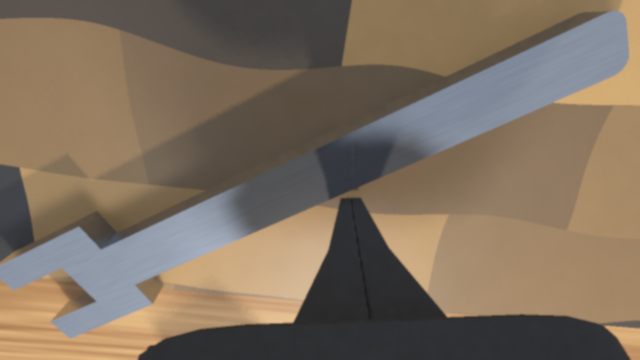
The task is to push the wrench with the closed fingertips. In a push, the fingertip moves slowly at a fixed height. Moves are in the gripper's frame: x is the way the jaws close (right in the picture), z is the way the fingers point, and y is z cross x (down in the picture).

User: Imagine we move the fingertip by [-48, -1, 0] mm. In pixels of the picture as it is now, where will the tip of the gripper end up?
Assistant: [201, 208]

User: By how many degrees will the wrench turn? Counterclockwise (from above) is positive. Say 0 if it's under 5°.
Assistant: 0
